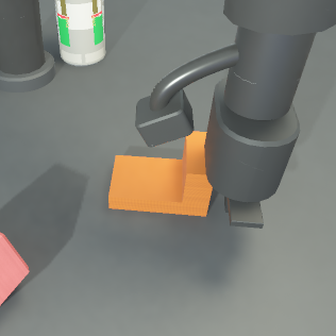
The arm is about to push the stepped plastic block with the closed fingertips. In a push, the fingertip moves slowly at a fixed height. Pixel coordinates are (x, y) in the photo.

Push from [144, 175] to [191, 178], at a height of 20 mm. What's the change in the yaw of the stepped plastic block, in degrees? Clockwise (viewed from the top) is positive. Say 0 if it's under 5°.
0
